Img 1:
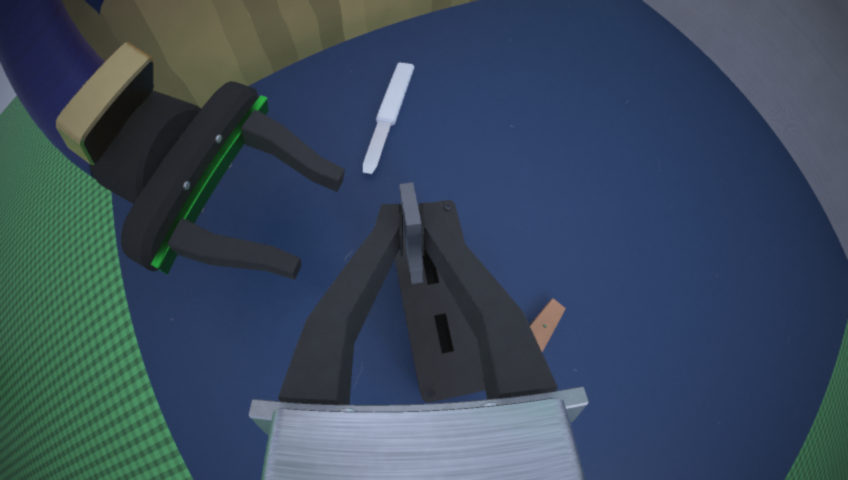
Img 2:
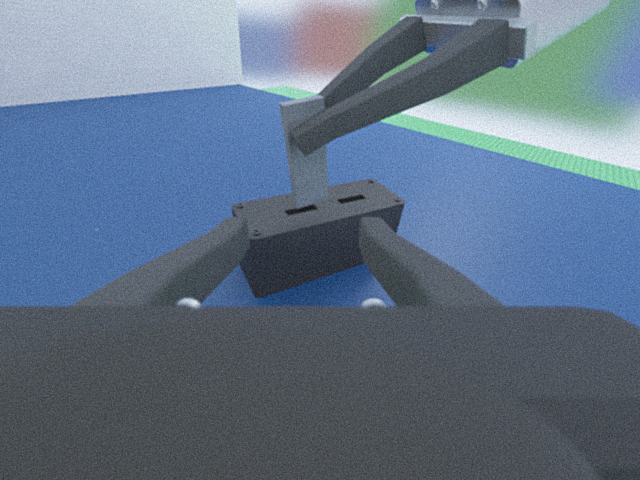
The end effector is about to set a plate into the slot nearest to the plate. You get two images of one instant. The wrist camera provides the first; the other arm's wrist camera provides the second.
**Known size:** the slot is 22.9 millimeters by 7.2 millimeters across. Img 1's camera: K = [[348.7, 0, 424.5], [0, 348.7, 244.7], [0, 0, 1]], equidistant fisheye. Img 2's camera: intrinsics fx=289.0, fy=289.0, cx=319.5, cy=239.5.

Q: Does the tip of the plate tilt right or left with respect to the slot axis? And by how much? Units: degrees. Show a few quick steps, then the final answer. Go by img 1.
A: Tip at (414, 265)
50 mm back along its center line: (410, 216)
If it were straight, that would be at (414, 231)
The difference has a component of 5.0 px left
At about 2.28 px/mm, that's 5.0 / 2.28 = 2.2 mm
Its back end leans asin(2.2 / 50) = 3° that way, so its tip points right
=> right, 3°

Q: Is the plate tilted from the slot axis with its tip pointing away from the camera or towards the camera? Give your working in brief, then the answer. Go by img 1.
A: If it were straight, the plate would be seen about 17° from end-on
It's seen about 26° from end-on
Its back end leans 26 - 17 = 9° away from the camera, so its tip points towards the camera
=> towards

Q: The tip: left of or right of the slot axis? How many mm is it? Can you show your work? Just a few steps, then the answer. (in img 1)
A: Tip at (414, 265), slot at (429, 265)
Gap along the axis ≈ 11.7 mm
Pushed straight in, it lands at (414, 271)
Its miss has a component of 15.1 px left
Scale that way ≈ 1.66 px/mm
Offset = 15.1 / 1.66 = 9.1 mm
=> left, 9.1 mm

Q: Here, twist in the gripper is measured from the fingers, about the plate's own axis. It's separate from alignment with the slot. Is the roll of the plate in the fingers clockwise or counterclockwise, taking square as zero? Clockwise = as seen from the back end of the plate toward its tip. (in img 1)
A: counterclockwise

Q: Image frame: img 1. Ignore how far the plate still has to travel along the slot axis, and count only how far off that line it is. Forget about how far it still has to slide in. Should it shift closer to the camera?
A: No
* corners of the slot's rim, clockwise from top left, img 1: (420, 249), (431, 247), (439, 282), (427, 285)
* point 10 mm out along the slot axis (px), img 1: (430, 260)
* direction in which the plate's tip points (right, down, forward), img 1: [0.00, 0.49, 0.87]
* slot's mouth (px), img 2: (301, 209)
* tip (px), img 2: (311, 200)
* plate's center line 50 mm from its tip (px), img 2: (303, 120)
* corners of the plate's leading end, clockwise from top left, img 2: (293, 203), (324, 193), (328, 198), (297, 208)
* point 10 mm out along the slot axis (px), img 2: (301, 196)
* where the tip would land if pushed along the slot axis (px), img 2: (310, 216)

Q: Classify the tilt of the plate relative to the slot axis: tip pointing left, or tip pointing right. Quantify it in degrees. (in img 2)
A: right, 8°

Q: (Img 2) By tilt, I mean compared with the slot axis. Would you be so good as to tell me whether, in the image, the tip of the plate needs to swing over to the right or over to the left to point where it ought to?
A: It needs to swing 8° over to the left.
